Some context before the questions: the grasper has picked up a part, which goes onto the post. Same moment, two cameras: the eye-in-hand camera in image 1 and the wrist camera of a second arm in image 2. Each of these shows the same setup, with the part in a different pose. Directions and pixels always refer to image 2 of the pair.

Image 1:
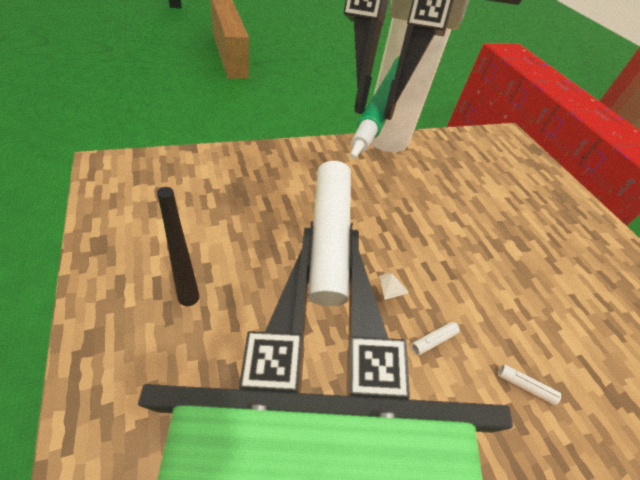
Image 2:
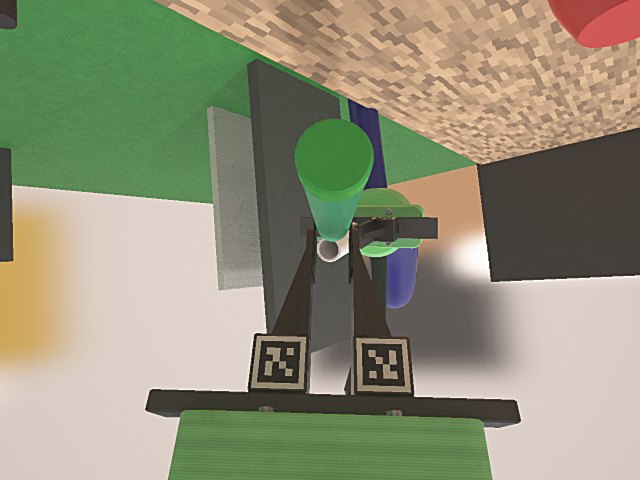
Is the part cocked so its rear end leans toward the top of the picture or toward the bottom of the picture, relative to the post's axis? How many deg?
13 degrees up
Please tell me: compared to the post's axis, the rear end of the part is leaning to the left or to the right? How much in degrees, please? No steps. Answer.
17 degrees right
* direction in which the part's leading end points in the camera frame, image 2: [-0.33, 0.13, -0.94]

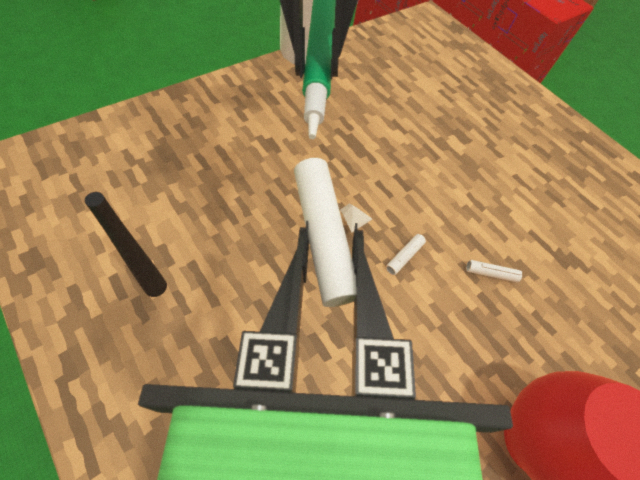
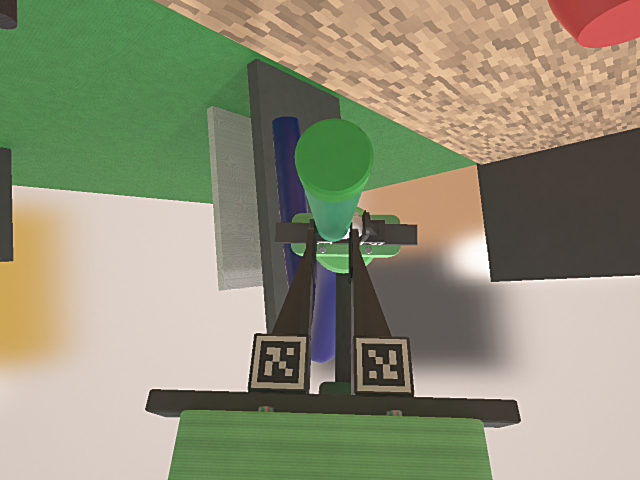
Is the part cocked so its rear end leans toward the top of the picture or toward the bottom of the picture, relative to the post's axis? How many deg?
7 degrees up
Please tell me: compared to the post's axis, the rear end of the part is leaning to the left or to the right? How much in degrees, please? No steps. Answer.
15 degrees right
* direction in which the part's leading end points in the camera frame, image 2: [-0.29, 0.03, -0.96]

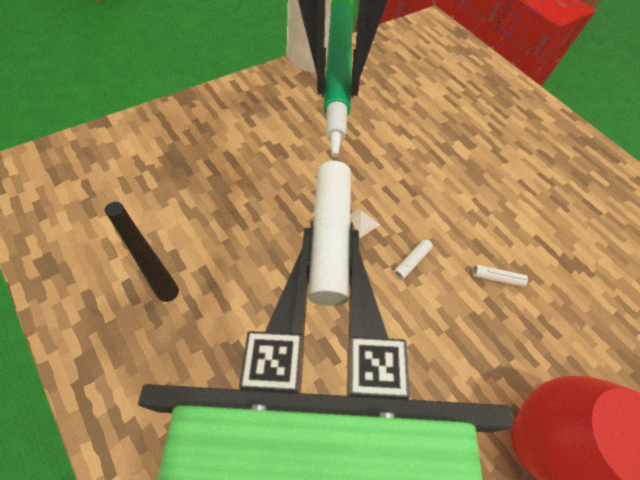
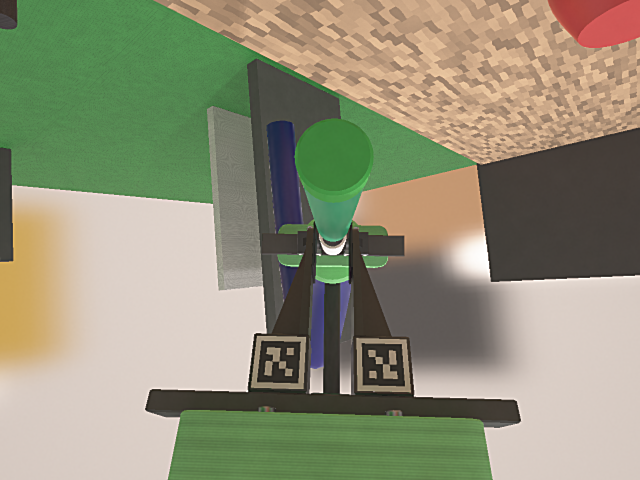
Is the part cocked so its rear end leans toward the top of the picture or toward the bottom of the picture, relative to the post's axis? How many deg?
0 degrees
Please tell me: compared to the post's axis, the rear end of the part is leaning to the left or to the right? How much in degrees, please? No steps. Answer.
0 degrees
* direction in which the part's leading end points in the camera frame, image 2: [-0.03, -0.09, -1.00]

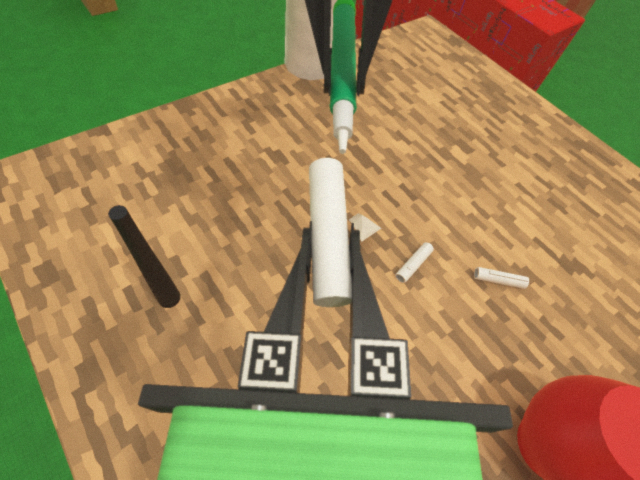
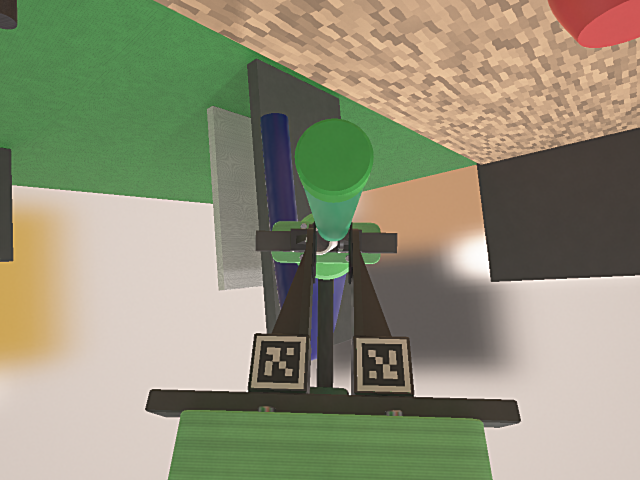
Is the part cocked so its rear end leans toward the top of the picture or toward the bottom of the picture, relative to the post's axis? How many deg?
7 degrees up
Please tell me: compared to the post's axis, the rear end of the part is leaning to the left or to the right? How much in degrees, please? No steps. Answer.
5 degrees right
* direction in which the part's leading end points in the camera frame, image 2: [-0.11, 0.03, -0.99]

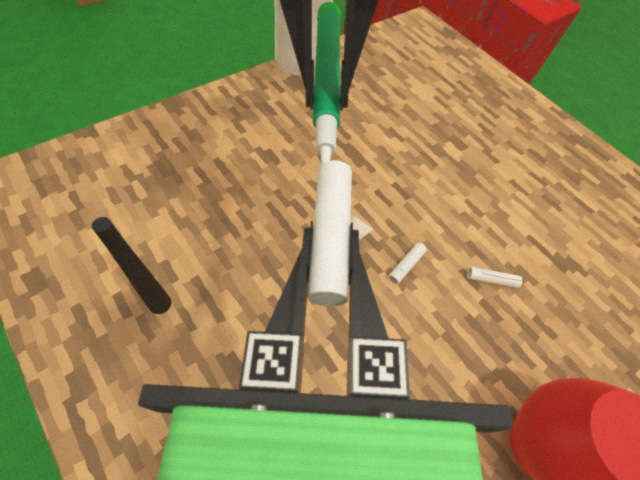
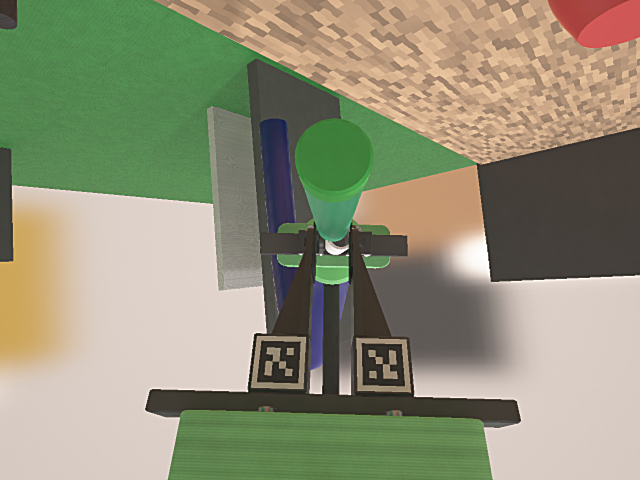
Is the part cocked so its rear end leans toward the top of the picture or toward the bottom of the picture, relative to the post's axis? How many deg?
1 degree up
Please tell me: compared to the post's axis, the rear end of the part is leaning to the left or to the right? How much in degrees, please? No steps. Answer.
2 degrees left
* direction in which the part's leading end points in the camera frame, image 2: [0.01, -0.08, -1.00]
